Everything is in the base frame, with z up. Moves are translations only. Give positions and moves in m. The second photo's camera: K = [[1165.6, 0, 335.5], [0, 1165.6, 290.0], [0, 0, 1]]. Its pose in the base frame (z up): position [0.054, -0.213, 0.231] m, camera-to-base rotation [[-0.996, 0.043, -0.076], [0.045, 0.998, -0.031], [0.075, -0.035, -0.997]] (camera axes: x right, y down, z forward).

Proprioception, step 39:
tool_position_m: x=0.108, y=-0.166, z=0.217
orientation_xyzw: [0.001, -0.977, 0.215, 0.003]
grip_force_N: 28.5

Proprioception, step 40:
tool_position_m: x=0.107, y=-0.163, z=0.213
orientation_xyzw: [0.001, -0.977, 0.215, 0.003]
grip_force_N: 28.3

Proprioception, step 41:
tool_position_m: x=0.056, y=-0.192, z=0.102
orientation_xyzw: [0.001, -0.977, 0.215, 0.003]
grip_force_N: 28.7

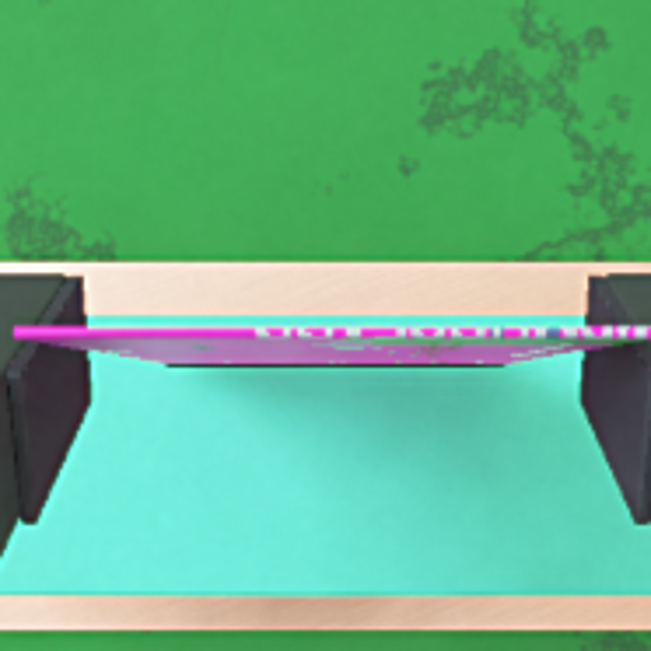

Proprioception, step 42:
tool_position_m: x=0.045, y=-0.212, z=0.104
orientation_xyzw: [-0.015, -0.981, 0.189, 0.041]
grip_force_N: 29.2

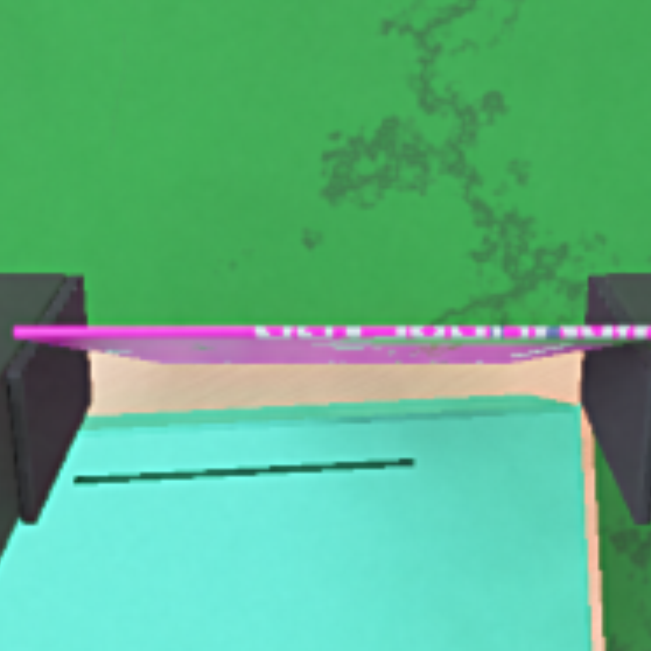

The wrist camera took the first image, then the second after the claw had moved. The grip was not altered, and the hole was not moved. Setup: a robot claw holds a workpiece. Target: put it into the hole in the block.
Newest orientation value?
[-0.015, -0.981, 0.189, 0.041]

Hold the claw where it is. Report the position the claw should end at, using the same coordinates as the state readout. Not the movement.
x=0.045, y=-0.212, z=0.104
